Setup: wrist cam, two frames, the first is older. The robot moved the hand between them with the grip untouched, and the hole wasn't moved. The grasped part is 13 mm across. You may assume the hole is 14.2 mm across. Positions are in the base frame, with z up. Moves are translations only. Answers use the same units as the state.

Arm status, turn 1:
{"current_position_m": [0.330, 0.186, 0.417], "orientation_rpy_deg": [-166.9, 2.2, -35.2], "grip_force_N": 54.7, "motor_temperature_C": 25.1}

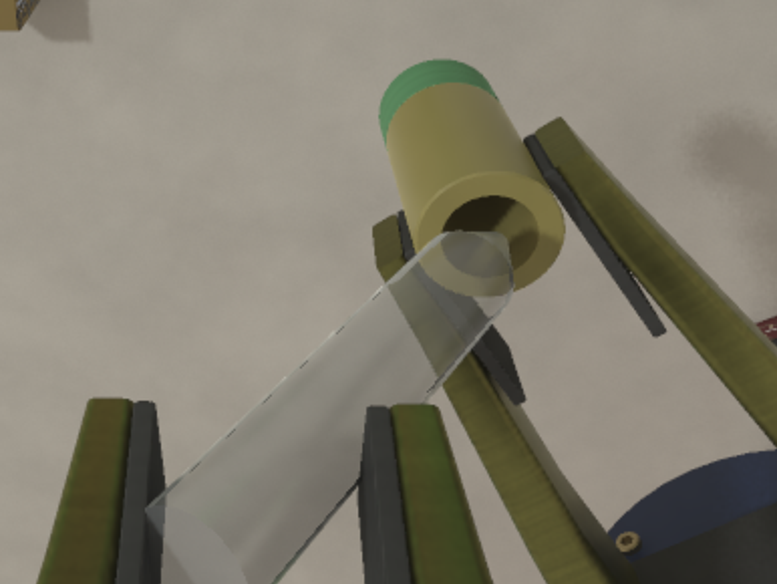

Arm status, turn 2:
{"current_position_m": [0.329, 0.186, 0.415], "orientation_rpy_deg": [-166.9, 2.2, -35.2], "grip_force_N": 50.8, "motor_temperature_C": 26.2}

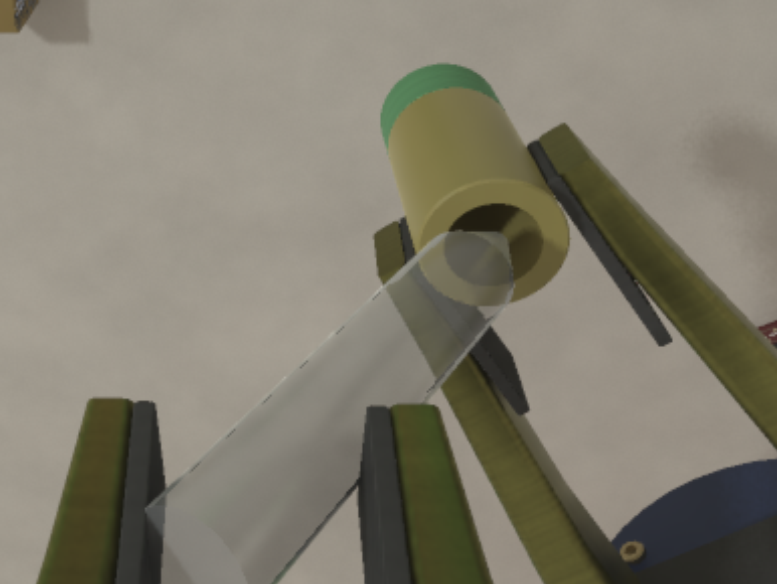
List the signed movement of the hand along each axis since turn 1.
[-0.001, 0.000, -0.002]
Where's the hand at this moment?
[0.329, 0.186, 0.415]
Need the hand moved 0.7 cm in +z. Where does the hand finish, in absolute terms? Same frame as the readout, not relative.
[0.329, 0.186, 0.422]
